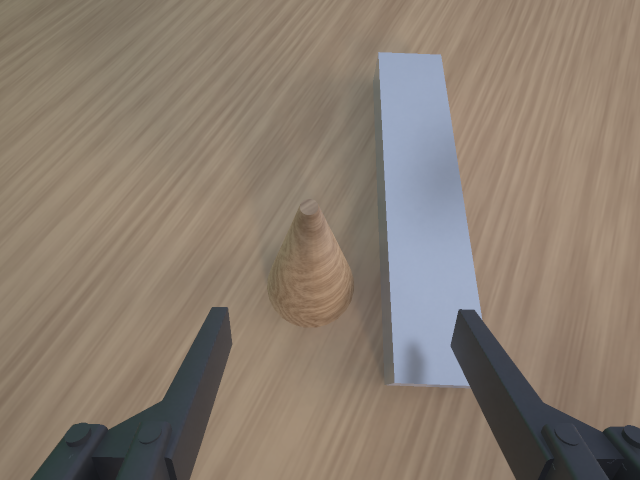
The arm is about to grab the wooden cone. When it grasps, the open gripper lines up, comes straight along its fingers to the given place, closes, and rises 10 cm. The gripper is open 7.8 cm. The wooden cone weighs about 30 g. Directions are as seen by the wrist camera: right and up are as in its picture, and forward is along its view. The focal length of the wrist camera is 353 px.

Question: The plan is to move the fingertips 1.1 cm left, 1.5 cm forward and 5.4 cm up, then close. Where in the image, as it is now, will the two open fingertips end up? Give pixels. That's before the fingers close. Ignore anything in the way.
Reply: [211, 179] and [412, 182]

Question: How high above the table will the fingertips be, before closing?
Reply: 6.2 cm

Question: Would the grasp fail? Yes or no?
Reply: No

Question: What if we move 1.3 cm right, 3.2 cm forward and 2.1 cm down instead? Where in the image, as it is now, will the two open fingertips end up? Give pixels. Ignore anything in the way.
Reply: [278, 356] and [456, 358]

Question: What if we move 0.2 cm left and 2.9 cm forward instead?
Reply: [243, 310] and [424, 312]

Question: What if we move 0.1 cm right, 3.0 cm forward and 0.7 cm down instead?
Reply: [250, 326] and [430, 327]

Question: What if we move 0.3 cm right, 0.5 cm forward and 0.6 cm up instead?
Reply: [243, 305] and [457, 307]
